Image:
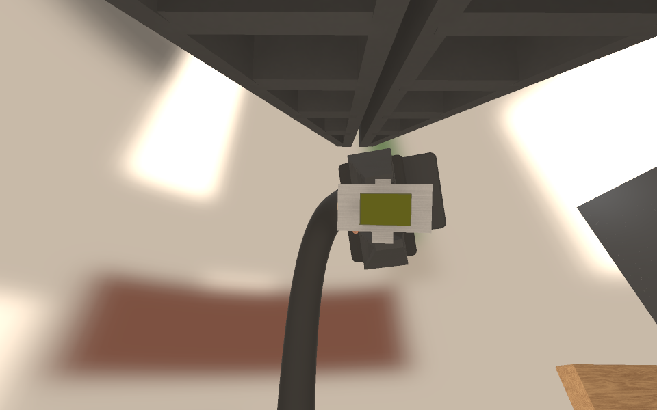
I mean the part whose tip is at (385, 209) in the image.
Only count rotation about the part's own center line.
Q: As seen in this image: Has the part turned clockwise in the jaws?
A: yes

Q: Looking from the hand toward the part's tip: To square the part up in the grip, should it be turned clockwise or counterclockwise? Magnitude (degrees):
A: clockwise, 9 degrees
